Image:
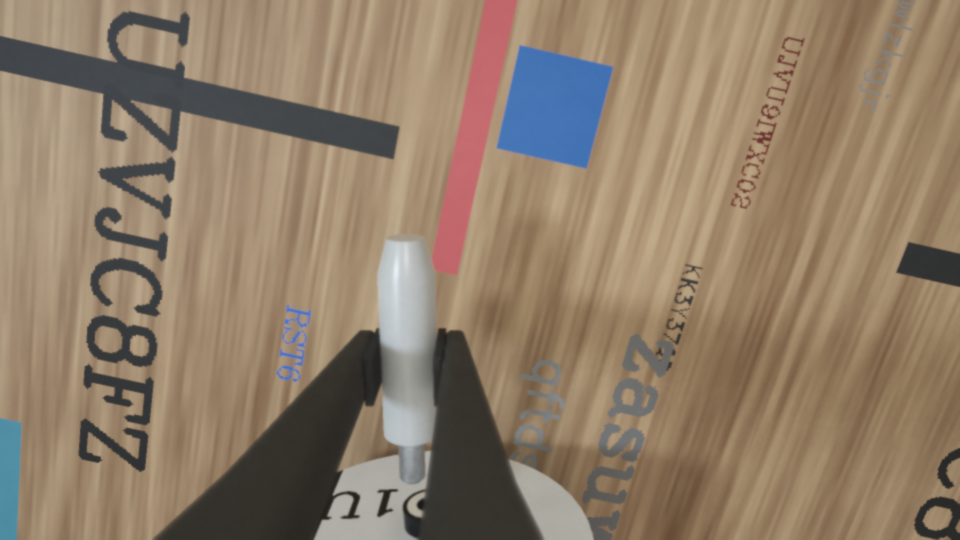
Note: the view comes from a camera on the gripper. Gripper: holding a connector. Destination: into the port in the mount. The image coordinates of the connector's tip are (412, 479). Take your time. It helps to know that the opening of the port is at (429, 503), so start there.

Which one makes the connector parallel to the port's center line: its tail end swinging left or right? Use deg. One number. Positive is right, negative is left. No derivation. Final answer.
-4
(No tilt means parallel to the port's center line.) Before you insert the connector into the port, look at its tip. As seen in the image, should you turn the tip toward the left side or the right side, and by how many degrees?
The right side, 4 degrees
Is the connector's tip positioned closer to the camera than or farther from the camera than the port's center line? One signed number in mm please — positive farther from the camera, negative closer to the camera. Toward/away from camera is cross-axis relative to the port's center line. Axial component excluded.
-3.0
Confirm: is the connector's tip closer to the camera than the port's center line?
Yes
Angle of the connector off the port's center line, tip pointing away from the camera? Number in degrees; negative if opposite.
1
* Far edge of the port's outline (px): (428, 496)
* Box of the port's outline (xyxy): [416, 496, 442, 511]
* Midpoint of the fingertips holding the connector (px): (412, 349)
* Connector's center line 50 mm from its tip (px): (405, 248)
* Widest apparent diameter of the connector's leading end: 18 px
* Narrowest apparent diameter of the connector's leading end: 10 px
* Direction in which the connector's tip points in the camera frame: [0.00, 0.97, 0.26]
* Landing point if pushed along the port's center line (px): (416, 514)
